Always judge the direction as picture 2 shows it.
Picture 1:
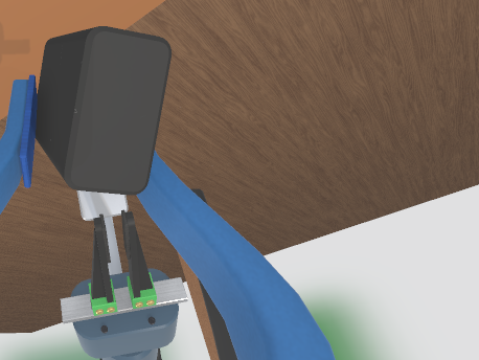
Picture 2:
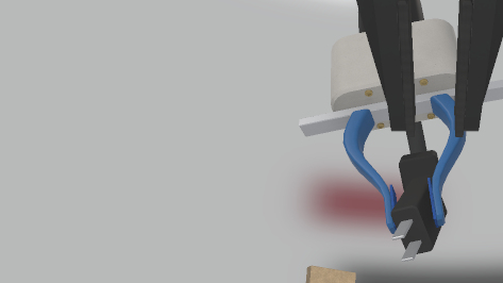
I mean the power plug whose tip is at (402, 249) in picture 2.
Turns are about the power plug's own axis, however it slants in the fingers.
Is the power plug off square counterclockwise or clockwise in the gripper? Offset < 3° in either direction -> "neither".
counterclockwise

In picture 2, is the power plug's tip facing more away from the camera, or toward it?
toward

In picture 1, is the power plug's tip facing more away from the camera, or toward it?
away
